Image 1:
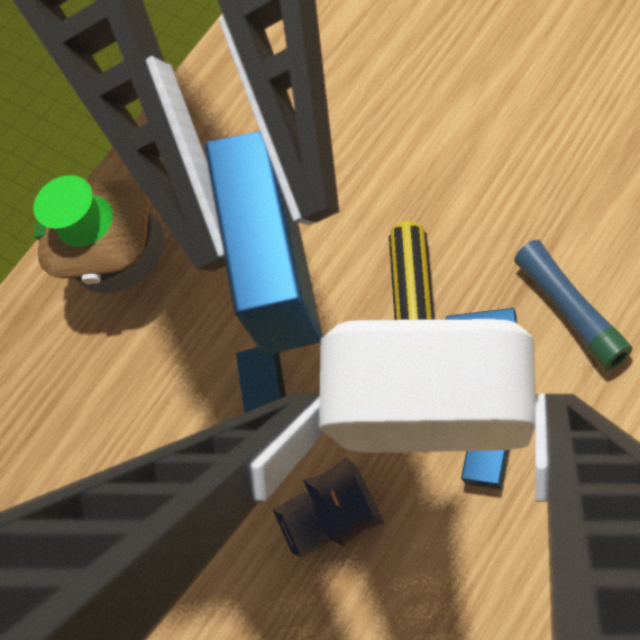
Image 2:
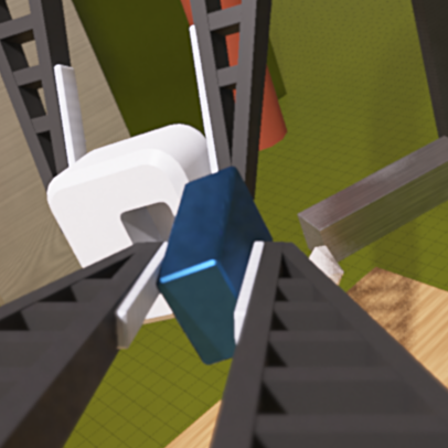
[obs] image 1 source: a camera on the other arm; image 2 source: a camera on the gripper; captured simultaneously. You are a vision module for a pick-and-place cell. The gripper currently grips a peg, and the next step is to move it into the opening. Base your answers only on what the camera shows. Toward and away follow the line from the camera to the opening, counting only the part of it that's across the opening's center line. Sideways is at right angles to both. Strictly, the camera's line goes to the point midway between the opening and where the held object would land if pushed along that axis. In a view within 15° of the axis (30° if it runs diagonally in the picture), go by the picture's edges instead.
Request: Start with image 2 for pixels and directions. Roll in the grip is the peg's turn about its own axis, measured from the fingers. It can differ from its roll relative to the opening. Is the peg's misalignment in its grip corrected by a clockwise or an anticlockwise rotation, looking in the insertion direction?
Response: Clockwise

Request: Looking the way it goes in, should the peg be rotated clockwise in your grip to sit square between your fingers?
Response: Yes

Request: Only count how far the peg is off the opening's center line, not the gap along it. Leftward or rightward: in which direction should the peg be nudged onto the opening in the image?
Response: Leftward

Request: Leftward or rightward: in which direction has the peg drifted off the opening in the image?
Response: Rightward

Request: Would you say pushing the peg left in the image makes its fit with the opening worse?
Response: No

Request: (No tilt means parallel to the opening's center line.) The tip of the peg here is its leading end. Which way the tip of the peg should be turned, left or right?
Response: It should be turned to the right.

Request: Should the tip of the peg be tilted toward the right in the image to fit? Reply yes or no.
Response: yes

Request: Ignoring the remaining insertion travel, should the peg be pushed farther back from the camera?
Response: Yes.
